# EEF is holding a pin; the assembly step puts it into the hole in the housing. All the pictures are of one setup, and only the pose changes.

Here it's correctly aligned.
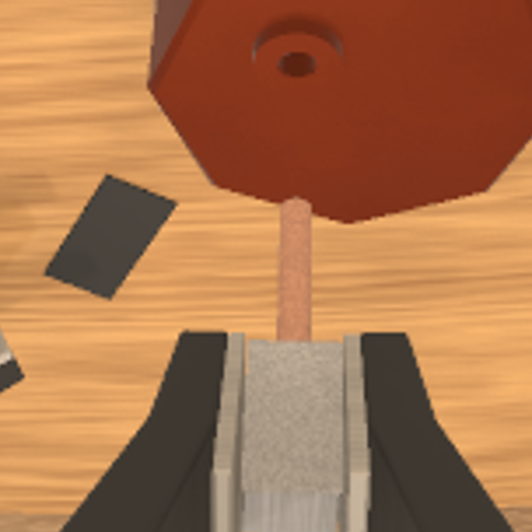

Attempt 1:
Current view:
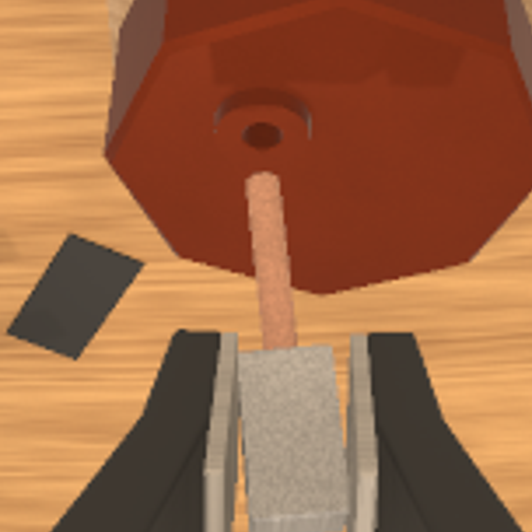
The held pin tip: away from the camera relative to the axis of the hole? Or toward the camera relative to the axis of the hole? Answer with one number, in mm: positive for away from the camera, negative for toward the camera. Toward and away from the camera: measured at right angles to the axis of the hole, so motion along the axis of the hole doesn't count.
-3.8
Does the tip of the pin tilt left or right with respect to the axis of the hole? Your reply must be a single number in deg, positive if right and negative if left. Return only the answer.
-7
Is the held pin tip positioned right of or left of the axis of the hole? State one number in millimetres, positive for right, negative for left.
0.2
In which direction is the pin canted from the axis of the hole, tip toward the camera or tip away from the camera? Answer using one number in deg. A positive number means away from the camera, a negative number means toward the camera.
-14
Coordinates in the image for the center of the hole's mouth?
(262, 137)
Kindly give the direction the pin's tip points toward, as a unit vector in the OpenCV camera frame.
[-0.06, -0.85, 0.53]

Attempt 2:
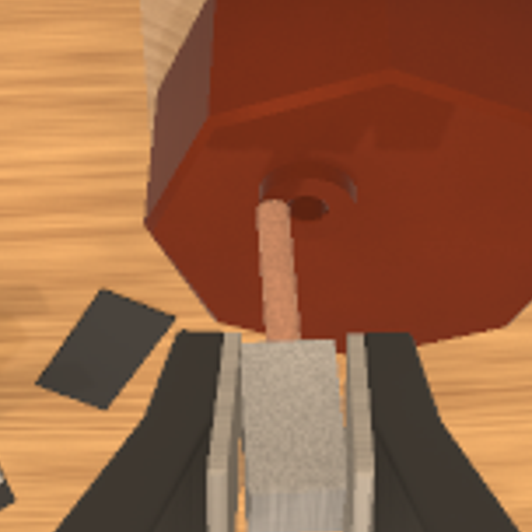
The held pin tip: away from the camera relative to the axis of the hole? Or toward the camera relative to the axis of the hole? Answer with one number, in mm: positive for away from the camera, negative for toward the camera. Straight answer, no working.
-1.0
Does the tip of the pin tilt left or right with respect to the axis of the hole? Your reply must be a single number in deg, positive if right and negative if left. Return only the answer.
-5
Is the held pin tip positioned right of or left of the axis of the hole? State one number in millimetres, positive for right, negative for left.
-5.3
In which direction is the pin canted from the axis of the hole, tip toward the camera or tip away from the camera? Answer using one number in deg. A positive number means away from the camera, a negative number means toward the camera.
1
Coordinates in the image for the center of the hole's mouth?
(306, 210)
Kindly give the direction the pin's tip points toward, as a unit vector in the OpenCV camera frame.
[-0.01, -0.69, 0.73]

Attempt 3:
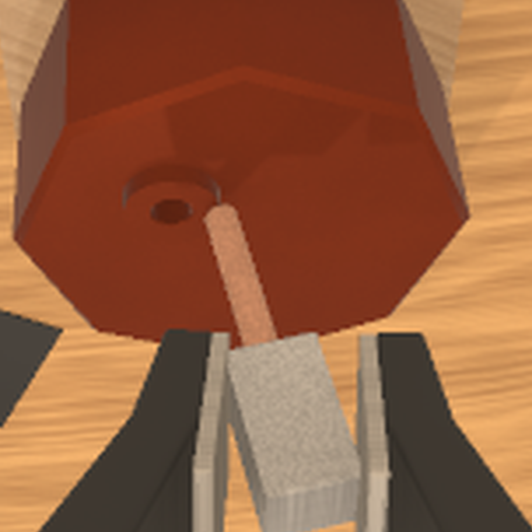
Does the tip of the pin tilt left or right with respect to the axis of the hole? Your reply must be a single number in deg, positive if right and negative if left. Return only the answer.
-11
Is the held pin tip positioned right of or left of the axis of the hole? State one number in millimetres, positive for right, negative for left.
7.4
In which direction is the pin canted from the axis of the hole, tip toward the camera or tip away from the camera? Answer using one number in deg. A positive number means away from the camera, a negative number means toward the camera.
0
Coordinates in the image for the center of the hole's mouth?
(171, 213)
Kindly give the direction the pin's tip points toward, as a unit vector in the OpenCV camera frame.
[-0.20, -0.66, 0.72]

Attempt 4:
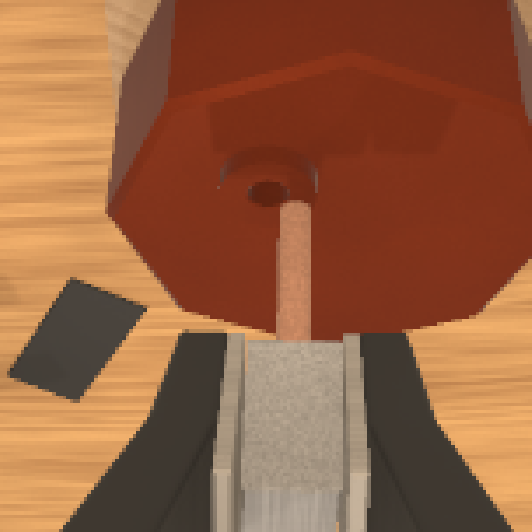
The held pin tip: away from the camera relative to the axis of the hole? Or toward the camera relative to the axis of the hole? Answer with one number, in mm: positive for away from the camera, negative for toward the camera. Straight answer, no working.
3.0
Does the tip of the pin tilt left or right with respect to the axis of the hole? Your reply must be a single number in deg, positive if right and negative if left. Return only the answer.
0
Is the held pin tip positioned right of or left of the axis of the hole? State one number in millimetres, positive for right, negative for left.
4.3
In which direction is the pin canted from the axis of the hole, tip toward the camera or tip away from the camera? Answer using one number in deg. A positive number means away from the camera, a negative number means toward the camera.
1
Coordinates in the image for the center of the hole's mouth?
(268, 195)
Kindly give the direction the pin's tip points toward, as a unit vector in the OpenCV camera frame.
[0.08, -0.68, 0.73]

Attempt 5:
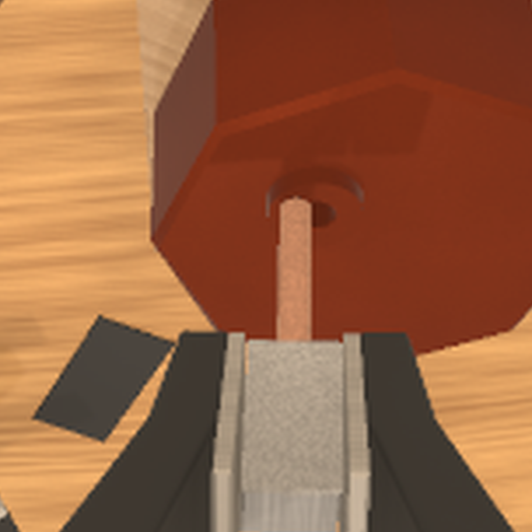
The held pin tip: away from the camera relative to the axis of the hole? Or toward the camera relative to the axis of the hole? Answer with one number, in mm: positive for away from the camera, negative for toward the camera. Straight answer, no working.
-3.0
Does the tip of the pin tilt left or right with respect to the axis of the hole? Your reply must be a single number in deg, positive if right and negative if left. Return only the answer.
3
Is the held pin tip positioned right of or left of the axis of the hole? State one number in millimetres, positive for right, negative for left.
-2.9
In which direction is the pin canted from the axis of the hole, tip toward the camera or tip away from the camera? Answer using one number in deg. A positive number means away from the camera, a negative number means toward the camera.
-2
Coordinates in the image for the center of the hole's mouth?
(315, 216)
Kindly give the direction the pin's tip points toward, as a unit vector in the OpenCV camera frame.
[0.08, -0.70, 0.71]

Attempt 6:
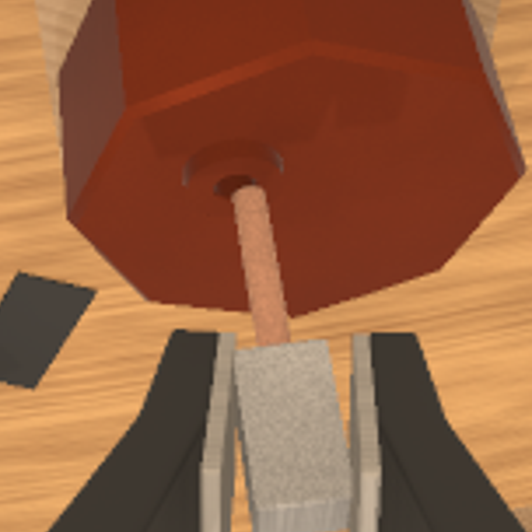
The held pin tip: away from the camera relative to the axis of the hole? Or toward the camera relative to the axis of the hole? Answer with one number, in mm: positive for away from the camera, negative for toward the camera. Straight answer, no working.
1.6
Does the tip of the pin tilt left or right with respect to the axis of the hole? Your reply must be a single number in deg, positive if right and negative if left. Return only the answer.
-1
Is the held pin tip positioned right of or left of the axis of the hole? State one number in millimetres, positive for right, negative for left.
1.8
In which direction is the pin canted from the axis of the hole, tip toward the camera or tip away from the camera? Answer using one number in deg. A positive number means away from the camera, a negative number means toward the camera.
-3
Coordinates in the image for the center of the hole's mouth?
(235, 187)
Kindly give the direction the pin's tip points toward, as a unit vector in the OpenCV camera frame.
[-0.10, -0.77, 0.63]

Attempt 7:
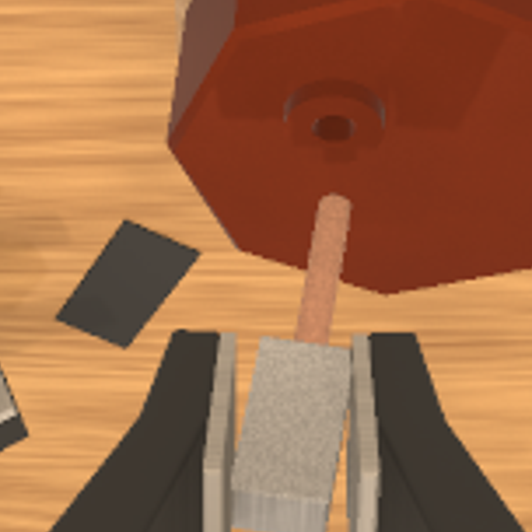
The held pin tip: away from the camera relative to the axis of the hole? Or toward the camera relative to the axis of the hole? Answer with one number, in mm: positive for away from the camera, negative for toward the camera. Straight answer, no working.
11.1
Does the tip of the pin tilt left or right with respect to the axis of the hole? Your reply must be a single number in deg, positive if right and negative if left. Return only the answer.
6
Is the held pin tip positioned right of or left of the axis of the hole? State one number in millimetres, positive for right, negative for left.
0.8
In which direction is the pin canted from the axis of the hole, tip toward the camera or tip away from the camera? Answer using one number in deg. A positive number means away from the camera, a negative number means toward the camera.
-2
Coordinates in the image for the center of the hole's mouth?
(333, 130)
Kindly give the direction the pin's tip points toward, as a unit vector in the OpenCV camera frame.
[0.22, -0.72, 0.66]
